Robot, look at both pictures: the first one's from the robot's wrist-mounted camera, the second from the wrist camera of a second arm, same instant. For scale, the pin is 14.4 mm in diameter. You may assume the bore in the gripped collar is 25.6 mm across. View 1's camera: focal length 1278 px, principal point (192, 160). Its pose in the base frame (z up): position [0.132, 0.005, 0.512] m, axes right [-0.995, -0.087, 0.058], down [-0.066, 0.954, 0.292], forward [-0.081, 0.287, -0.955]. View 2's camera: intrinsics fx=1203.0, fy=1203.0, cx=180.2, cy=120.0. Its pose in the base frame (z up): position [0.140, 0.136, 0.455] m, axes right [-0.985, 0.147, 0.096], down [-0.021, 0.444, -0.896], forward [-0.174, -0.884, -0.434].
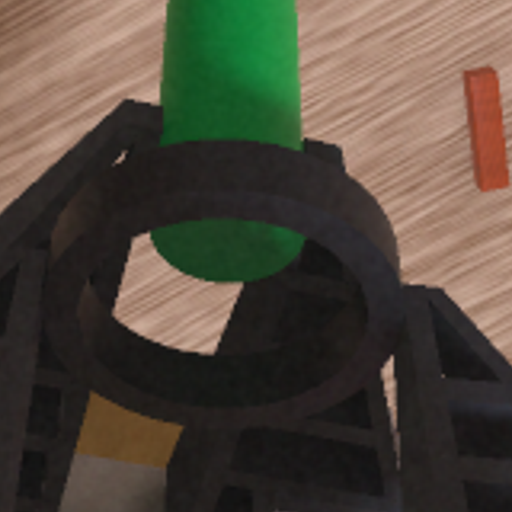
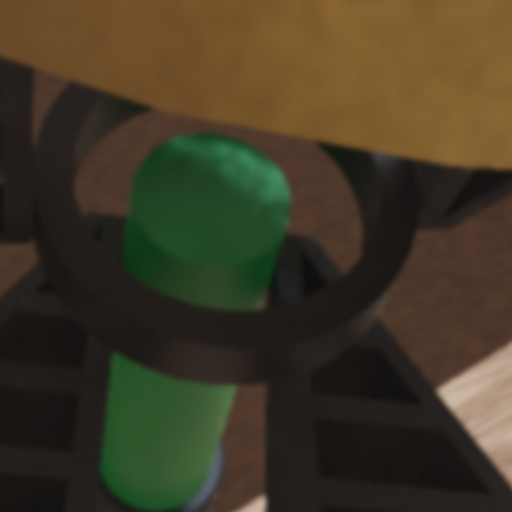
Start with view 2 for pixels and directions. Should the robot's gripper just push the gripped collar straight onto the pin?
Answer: Yes. It's lined up and straight, so push it straight on.
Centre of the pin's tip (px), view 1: (227, 230)
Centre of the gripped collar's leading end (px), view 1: (223, 266)
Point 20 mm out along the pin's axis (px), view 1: (224, 409)
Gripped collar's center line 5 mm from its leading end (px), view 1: (223, 307)
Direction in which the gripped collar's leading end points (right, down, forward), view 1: [0.03, -0.67, 0.74]
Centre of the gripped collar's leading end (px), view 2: (217, 216)
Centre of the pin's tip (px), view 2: (211, 196)
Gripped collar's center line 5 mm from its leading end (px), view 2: (225, 183)
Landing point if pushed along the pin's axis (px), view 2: (215, 226)
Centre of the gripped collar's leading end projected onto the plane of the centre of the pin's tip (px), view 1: (223, 254)
